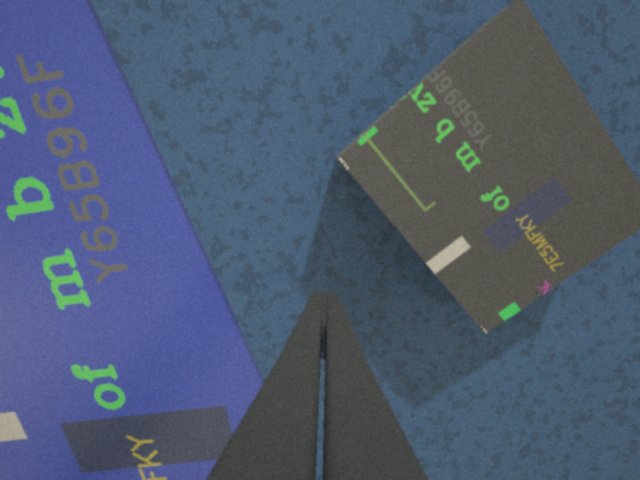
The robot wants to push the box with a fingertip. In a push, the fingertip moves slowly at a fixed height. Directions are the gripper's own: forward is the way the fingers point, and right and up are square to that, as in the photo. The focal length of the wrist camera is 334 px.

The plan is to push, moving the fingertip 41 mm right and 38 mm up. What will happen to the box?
It slides along with almost no turn.
